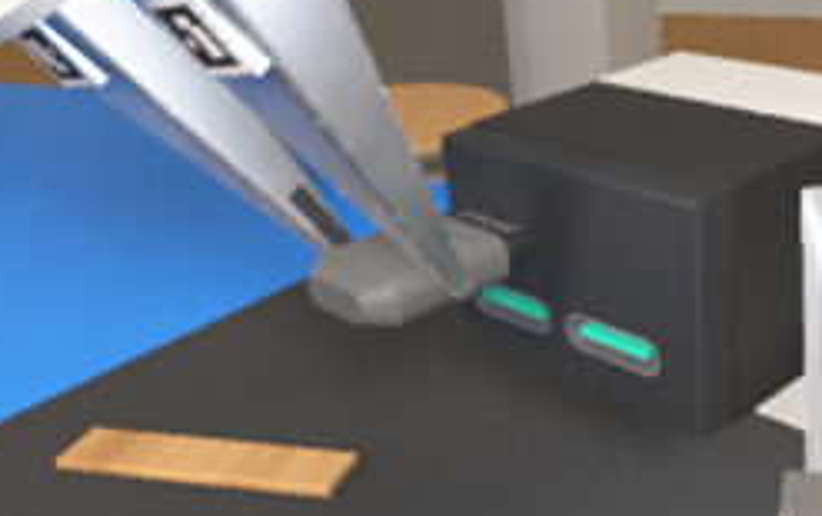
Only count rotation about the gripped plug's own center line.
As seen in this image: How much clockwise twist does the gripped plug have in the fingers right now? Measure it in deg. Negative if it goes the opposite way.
10.8
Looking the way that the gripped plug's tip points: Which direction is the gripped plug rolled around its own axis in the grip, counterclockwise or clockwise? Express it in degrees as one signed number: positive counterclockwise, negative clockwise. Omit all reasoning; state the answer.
-10.8
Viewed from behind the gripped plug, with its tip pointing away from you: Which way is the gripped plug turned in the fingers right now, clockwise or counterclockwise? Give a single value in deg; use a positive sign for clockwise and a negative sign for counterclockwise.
10.8
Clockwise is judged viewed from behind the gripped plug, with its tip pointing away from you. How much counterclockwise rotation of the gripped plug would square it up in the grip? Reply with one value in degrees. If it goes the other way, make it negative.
10.8
